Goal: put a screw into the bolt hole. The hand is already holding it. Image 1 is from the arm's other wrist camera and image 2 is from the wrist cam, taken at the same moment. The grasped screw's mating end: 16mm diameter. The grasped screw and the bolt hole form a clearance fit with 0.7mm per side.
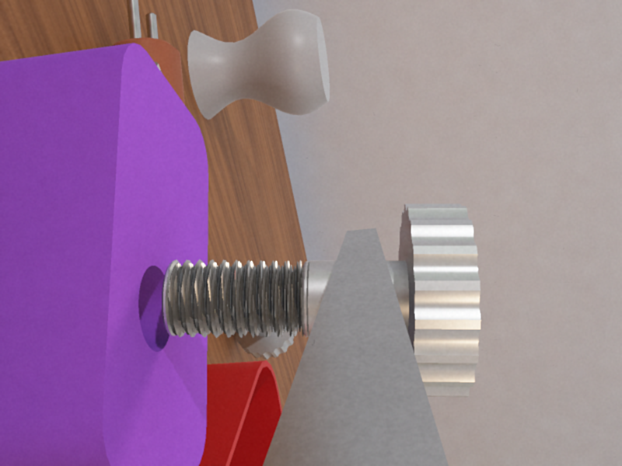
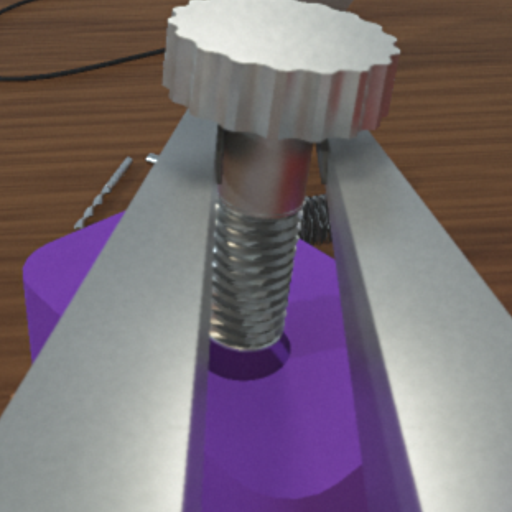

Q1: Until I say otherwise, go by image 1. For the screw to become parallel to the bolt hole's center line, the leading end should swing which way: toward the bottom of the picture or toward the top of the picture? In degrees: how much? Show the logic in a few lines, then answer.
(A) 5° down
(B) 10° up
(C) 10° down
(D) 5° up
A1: Leading end at (171, 298)
50 mm back along its center line: (416, 299)
If it were straight, that would be at (416, 278)
The difference has a component of 21.0 px toward the bottom of the picture
At about 5.07 px/mm, that's 21.0 / 5.07 = 4.1 mm
Its back end leans asin(4.1 / 50) = 5° that way, so its leading end points toward the top of the picture
Answer: A

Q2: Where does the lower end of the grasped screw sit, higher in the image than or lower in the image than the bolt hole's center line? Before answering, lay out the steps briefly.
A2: Leading end at (171, 298), bolt hole at (156, 308)
Gap along the axis ≈ 2.7 mm
Pushed straight in, it lands at (159, 299)
Its miss has a component of 8.8 px toward the top of the picture
Scale that way ≈ 4.91 px/mm
Offset = 8.8 / 4.91 = 1.8 mm
Answer: higher

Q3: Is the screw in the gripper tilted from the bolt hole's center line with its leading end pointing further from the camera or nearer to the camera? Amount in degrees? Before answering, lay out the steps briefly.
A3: If it were straight, the screw would be seen about 69° from end-on
It's seen about 75° from end-on
Its back end leans 75 - 69 = 6° further from the camera, so its leading end points nearer to the camera
Answer: 6° nearer

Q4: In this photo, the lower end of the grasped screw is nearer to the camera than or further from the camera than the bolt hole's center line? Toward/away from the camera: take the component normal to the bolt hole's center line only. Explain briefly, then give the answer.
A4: Image 1: leading end at (171, 298), bolt hole at (156, 308)
Image 2: leading end at (241, 326), bolt hole at (243, 347)
Let g be the gap along the axis, d the offset away from image 1's camera, and s the offset downward in image 1
s ≈ -1.8 mm
In image 1 it looks 3.1 mm out along the axis: 0.93 g + 0.37 d = 3.1
In image 2 it looks -0.4 mm across the axis (right is positive): 0.58 d + 0.81 s = -0.4
Solving: g = 2.6 mm, d = 1.8 mm
Answer: further

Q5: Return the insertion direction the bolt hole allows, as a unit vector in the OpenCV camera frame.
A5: [-0.99, 0.09, 0.14]

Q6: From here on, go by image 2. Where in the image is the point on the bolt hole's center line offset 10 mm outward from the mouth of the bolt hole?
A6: (243, 302)

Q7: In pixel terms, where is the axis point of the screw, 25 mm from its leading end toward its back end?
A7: (258, 209)

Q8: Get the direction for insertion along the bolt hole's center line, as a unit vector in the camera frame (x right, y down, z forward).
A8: [0.00, 0.93, 0.36]

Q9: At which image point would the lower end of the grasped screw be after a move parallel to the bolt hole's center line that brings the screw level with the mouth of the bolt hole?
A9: (241, 338)

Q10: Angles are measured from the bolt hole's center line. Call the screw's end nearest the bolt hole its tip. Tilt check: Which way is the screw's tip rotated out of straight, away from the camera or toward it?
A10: The tip is rotated 2° toward the camera.
